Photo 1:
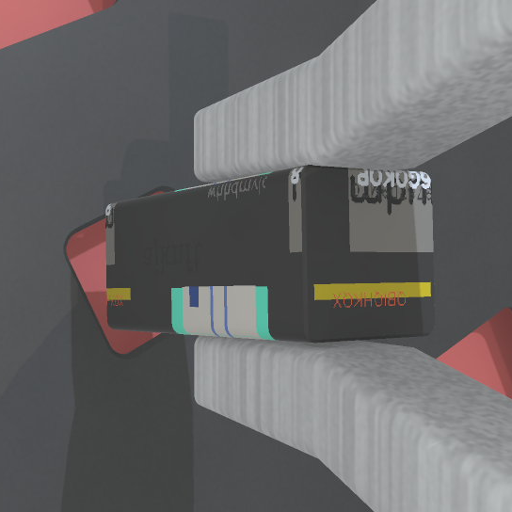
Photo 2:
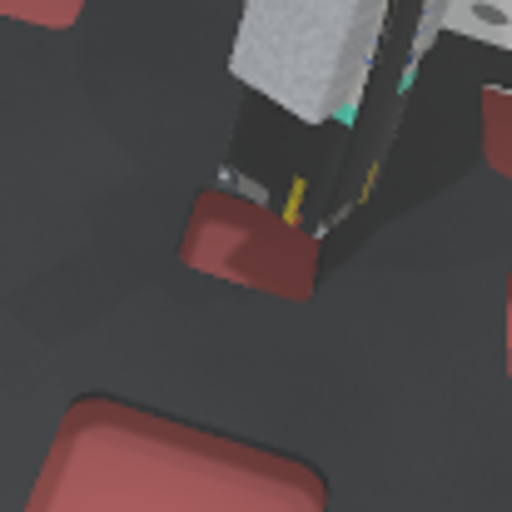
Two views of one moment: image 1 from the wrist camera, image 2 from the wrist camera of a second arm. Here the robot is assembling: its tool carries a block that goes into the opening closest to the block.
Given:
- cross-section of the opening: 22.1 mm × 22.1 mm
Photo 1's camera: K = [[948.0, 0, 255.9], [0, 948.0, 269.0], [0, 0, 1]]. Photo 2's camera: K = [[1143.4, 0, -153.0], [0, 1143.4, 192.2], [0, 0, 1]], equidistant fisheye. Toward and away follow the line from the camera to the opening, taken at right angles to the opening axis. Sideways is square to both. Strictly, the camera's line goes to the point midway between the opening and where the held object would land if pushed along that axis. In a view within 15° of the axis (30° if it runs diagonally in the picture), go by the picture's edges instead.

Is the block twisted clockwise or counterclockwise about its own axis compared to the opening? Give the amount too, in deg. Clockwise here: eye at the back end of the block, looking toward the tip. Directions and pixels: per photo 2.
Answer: 26° clockwise

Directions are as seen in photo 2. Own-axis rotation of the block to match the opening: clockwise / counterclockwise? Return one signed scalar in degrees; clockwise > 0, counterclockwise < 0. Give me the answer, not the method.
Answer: -26

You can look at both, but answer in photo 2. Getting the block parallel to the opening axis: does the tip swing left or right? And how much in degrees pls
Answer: 2° left

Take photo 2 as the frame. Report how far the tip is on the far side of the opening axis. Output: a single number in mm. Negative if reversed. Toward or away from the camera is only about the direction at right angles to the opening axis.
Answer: -2
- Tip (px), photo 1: [161, 266]
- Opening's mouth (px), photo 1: [146, 271]
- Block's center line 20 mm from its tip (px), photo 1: [231, 261]
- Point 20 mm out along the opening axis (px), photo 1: [203, 270]
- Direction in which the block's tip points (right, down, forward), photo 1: [-0.55, 0.02, 0.83]
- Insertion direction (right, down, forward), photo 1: [-0.53, 0.01, 0.85]
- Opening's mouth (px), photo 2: [255, 237]
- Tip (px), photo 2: [298, 184]
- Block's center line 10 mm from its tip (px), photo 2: [314, 131]
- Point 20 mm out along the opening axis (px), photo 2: [288, 139]
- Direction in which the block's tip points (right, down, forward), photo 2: [-0.01, 0.78, 0.63]
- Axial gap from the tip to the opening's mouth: 14 mm
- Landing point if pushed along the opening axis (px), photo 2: [272, 253]
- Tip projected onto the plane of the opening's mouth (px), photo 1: [123, 267]

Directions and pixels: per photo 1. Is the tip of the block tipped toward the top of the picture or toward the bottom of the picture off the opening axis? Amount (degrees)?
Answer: 1° down
